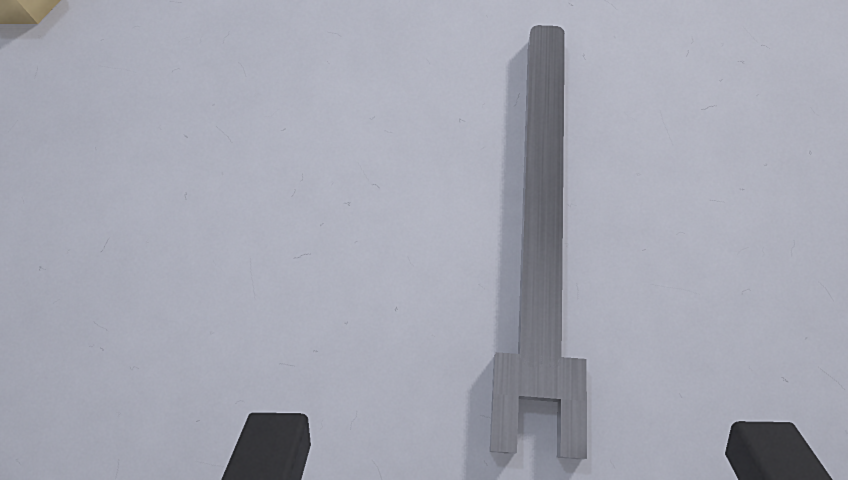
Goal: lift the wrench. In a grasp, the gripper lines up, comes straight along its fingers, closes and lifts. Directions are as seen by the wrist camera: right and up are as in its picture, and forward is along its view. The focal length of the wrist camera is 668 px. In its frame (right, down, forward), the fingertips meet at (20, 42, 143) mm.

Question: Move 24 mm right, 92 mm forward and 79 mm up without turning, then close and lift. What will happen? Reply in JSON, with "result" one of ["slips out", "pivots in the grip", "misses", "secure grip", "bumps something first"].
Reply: {"result": "misses"}

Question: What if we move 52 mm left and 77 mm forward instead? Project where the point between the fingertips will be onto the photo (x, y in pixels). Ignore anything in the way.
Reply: (324, 366)

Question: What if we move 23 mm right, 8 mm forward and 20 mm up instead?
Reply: (611, 334)

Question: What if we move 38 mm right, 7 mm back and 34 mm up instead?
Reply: (707, 279)

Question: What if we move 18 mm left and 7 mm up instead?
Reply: (433, 400)
